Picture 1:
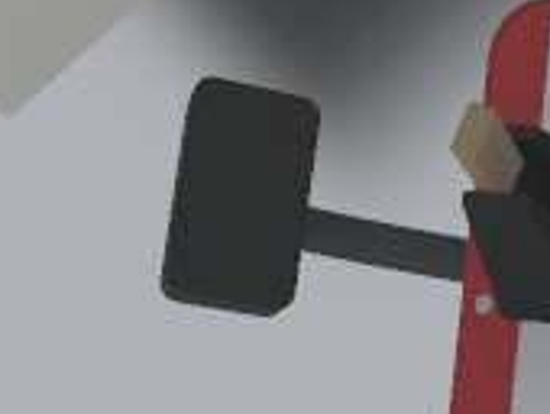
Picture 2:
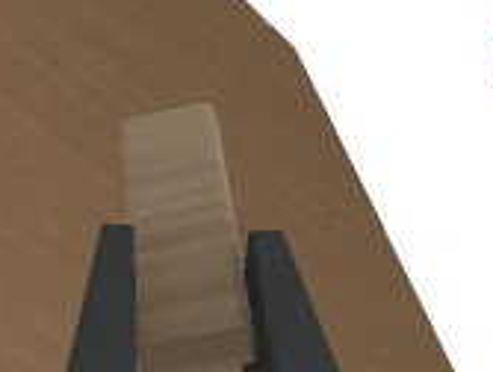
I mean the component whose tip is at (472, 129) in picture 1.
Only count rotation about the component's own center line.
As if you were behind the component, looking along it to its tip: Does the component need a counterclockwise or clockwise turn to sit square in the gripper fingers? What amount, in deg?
16 degrees clockwise
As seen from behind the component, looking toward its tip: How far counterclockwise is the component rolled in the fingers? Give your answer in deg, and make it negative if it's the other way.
16
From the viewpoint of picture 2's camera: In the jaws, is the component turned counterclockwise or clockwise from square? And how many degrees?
16 degrees counterclockwise
